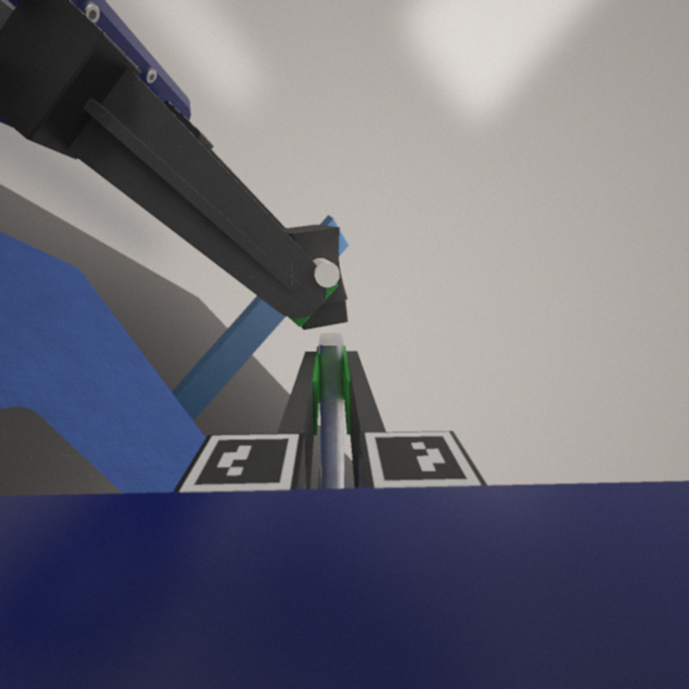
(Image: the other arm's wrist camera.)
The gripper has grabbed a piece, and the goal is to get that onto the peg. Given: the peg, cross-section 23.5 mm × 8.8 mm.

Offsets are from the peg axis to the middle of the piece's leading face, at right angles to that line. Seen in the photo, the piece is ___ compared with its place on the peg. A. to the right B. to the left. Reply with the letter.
B
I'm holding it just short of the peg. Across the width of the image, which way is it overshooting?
To the left.
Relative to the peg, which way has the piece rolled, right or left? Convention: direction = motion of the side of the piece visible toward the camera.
Right
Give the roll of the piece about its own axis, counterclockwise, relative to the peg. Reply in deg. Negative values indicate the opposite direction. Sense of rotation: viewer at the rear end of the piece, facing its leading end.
11.6
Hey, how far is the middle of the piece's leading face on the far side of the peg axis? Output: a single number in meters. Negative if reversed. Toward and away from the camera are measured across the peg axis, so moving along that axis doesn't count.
0.0029
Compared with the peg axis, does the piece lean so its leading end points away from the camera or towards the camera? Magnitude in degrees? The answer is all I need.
Away, 8.4 degrees
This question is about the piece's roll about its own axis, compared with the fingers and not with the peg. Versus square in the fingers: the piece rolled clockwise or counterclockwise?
Counterclockwise
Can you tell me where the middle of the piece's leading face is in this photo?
(318, 315)
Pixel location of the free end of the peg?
(331, 338)
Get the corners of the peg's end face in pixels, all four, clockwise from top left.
(320, 333), (341, 333), (343, 345), (318, 345)
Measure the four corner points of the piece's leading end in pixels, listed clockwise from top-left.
(292, 309), (330, 302), (349, 322), (302, 330)
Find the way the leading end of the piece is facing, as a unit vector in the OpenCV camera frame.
[0.11, 0.93, 0.35]
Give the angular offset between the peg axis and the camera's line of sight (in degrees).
78.8 degrees
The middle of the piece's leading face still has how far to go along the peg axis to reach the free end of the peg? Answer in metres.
0.0085 m
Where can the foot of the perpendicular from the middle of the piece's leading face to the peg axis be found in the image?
(330, 316)
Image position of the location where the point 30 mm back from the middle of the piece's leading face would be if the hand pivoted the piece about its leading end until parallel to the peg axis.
(316, 232)
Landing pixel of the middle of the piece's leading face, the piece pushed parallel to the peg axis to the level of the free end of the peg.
(318, 337)
